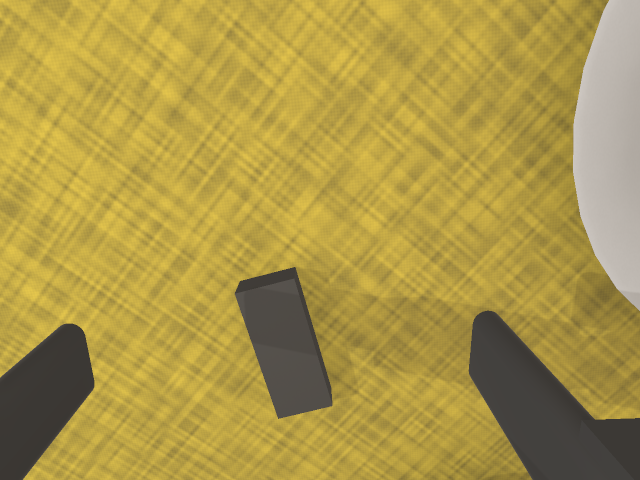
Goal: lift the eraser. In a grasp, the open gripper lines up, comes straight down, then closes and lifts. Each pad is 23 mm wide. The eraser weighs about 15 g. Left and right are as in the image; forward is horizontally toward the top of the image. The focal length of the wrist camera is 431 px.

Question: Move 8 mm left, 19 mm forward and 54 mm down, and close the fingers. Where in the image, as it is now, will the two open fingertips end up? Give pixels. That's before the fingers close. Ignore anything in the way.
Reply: (128, 238) and (404, 230)

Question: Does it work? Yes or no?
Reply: No

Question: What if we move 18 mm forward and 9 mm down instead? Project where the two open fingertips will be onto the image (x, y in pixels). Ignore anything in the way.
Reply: (95, 287) and (466, 276)

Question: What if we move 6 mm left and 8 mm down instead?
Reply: (84, 343) and (441, 332)

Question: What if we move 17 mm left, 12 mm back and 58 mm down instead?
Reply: (122, 308) and (378, 301)

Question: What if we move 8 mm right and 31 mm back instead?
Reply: (131, 449) and (485, 437)

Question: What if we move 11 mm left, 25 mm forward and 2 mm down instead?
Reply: (38, 274) and (438, 263)
